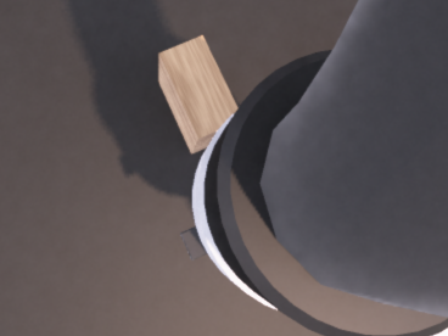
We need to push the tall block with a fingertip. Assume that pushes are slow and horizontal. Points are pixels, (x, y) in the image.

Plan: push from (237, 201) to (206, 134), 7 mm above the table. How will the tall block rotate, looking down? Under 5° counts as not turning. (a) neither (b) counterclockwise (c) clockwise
a

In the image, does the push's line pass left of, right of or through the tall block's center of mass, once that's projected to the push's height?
Through it

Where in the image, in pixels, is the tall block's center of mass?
(196, 99)

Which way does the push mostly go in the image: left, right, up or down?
up
